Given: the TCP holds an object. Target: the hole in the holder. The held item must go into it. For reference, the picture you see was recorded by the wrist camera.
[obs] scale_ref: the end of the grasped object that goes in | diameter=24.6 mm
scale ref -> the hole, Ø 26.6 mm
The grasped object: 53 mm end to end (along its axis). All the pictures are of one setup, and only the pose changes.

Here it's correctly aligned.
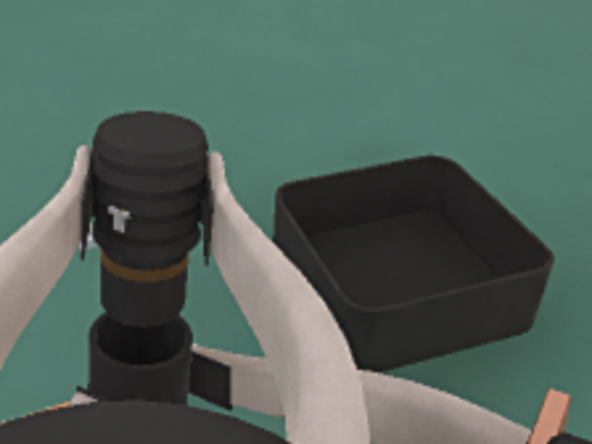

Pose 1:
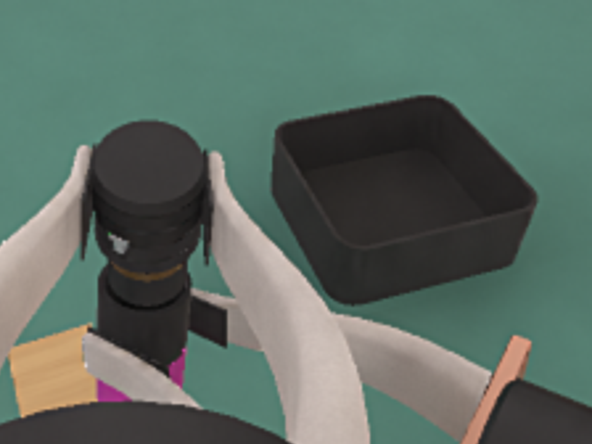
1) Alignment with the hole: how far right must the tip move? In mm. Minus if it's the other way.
-1
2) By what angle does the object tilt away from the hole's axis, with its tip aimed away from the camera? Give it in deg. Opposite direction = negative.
17
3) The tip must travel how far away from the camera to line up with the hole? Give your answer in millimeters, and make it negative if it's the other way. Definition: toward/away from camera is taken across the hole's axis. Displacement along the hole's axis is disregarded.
7

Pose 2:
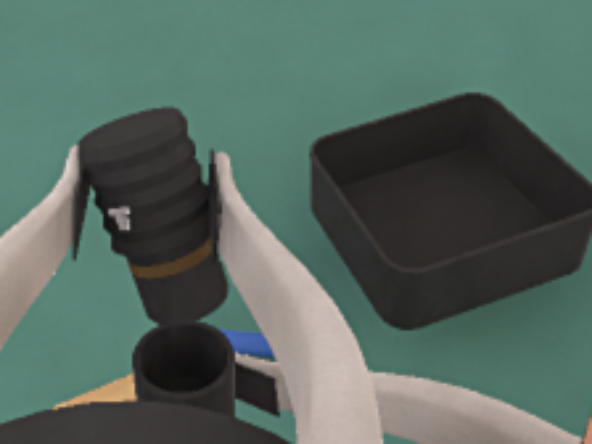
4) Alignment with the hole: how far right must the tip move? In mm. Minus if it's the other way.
-2
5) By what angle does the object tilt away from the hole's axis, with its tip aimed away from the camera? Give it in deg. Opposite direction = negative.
-15
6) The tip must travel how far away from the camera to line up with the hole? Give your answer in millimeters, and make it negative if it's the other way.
0

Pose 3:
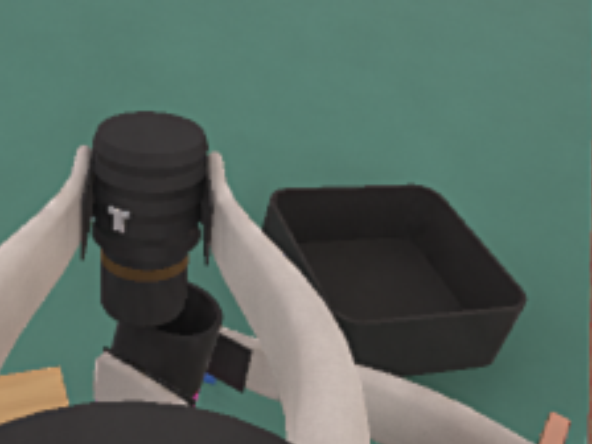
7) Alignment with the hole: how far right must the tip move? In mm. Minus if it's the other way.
9
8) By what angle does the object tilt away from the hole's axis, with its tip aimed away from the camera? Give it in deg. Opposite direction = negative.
1
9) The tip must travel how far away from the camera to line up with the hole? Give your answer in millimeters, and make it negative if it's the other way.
9

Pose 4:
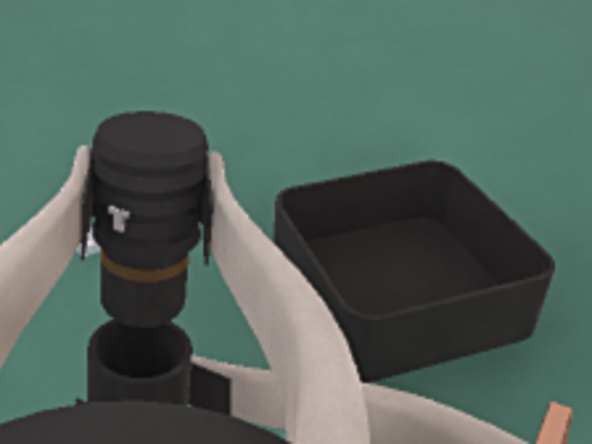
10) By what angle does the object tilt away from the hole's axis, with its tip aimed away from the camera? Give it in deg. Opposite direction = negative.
0
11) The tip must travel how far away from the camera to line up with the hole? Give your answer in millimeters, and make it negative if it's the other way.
-2

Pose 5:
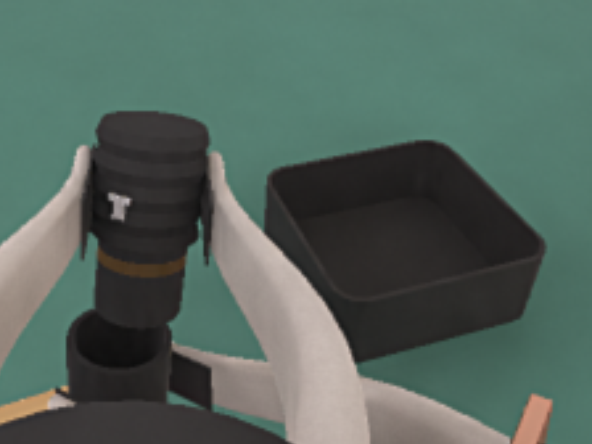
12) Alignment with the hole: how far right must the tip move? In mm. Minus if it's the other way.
-5
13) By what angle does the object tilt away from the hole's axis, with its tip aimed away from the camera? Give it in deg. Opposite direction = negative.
-11
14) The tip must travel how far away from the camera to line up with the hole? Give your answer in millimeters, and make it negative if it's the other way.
3
